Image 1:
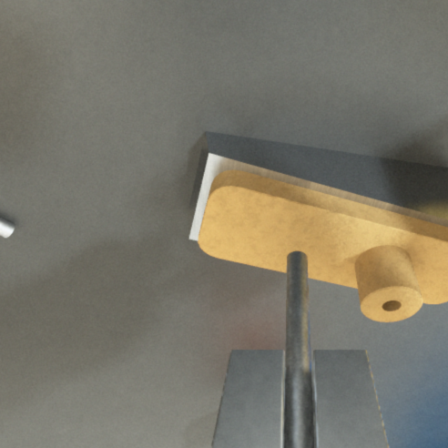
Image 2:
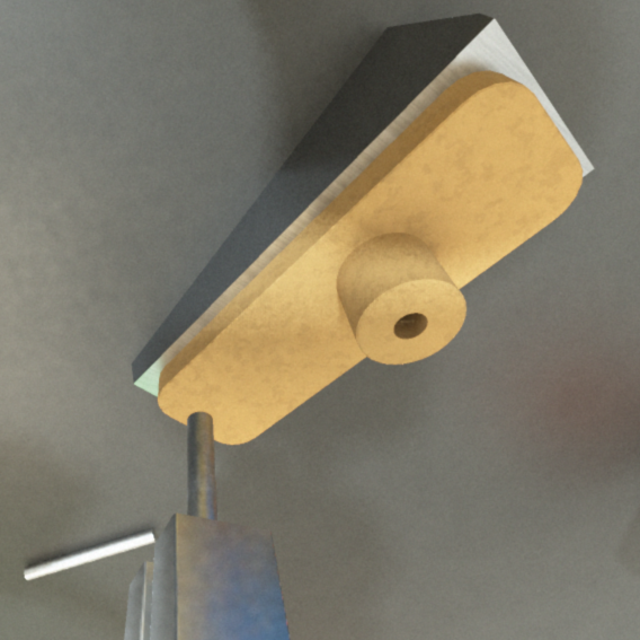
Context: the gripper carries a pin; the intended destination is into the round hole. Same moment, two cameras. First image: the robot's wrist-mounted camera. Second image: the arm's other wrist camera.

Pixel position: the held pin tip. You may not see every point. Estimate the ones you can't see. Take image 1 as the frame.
[297, 257]
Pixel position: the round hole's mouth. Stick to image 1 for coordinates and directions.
[391, 306]
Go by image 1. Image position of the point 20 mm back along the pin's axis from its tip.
[297, 329]
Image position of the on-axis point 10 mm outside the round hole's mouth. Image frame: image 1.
[397, 334]
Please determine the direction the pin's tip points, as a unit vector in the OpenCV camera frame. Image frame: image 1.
[0.00, -0.70, 0.71]
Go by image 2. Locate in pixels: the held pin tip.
[200, 420]
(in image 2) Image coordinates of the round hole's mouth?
[410, 326]
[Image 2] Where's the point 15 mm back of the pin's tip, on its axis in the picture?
[201, 484]
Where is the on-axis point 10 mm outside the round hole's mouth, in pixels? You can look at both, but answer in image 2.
[430, 363]
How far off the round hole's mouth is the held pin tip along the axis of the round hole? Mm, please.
6 mm
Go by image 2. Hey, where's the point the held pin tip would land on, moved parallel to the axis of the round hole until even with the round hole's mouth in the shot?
[199, 397]
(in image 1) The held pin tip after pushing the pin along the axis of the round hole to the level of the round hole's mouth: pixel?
[296, 239]
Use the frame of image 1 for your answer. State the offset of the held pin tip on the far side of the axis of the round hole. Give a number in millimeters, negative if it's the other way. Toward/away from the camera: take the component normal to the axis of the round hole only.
-35
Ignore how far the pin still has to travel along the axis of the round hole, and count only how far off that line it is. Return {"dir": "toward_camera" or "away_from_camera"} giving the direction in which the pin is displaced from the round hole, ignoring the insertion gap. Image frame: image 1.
{"dir": "toward_camera"}
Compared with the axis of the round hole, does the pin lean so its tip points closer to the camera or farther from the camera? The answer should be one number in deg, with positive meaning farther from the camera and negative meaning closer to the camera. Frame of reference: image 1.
0
